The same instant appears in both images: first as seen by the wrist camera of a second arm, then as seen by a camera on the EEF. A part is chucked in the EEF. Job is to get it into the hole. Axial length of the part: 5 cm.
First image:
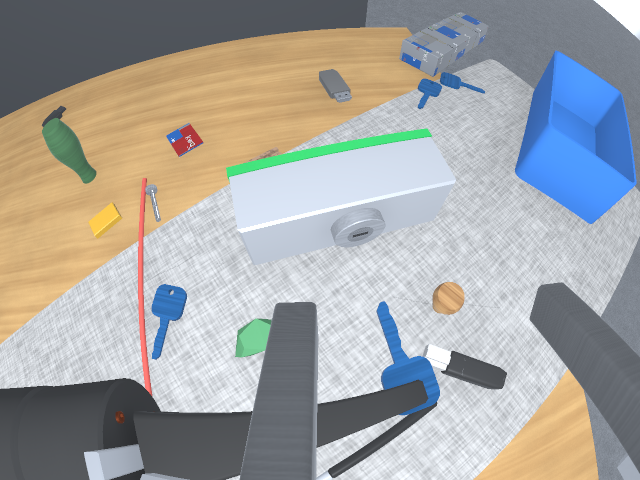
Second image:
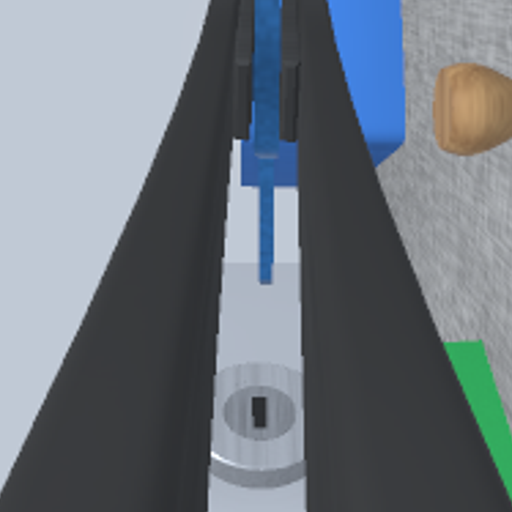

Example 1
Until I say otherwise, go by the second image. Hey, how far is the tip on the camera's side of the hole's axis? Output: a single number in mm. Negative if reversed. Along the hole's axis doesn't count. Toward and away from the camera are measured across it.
1.3

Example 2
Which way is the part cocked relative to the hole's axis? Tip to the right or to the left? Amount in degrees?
Right, 1°
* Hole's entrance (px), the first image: [360, 234]
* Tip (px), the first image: [381, 302]
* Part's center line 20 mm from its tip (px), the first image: [396, 345]
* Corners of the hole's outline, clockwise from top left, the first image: [353, 235], [368, 231], [367, 233], [352, 237]
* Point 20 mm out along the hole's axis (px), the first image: [374, 272]
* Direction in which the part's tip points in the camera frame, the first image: [-0.27, -0.85, 0.45]
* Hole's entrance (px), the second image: [259, 412]
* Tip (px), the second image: [266, 279]
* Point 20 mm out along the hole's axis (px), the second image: [261, 337]
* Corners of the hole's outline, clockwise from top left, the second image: [252, 396], [266, 396], [267, 428], [252, 428]
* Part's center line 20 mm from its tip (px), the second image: [266, 173]
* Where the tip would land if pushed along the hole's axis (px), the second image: [262, 417]
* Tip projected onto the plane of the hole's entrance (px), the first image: [357, 235]
